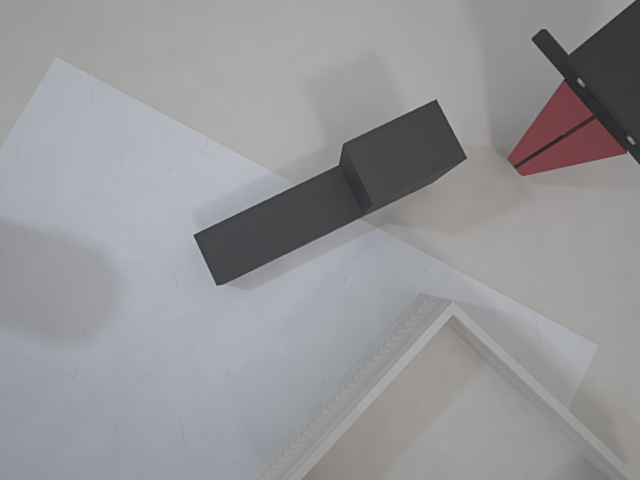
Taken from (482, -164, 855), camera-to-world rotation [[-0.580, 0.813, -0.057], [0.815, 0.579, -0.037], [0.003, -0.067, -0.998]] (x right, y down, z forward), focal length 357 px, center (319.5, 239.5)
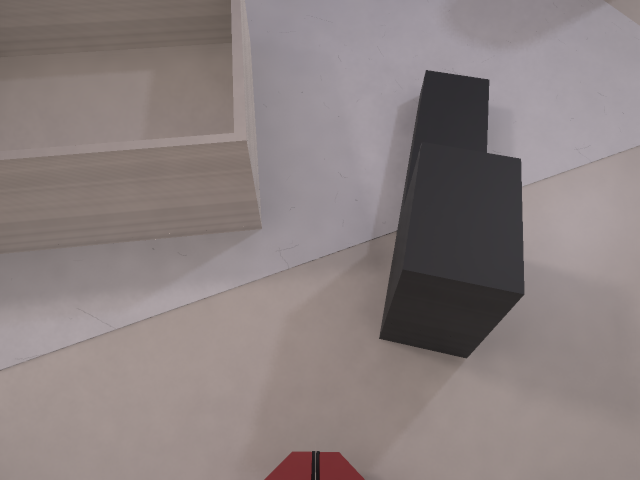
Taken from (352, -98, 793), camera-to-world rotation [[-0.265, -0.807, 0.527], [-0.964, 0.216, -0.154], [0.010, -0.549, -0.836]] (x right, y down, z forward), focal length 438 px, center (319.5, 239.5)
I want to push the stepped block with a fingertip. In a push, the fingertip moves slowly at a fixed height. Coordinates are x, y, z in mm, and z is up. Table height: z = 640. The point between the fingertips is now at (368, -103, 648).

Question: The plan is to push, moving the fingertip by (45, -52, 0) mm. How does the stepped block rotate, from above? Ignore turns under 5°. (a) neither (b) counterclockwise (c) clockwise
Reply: a

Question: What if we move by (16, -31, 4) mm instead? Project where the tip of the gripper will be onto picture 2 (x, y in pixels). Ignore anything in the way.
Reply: (395, 379)

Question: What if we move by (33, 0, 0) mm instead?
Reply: (290, 357)
